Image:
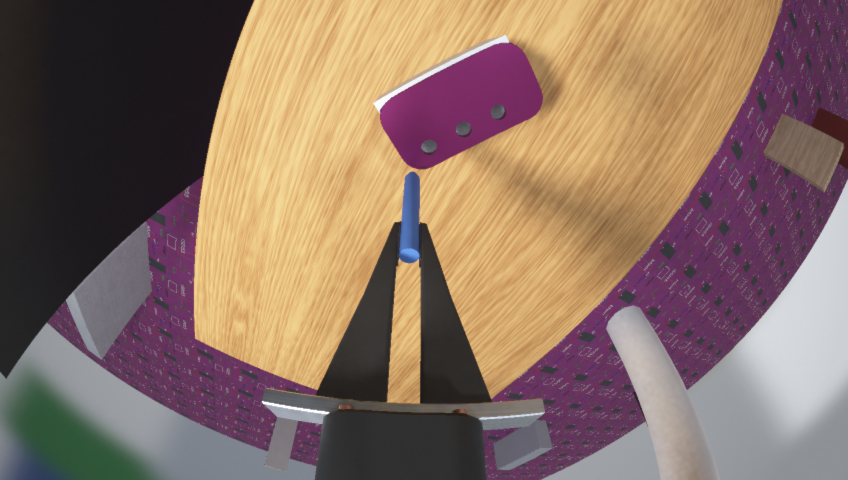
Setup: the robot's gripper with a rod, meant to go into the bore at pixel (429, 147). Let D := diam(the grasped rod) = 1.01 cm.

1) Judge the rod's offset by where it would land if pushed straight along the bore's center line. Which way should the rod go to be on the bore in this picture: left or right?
right
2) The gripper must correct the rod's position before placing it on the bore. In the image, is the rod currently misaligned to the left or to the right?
To the left
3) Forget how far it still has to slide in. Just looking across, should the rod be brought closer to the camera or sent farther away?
closer
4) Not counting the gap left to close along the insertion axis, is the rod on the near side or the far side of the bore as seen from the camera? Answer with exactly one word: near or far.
far
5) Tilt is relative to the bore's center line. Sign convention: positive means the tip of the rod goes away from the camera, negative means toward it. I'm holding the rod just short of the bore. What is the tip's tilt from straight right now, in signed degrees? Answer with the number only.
-9.0
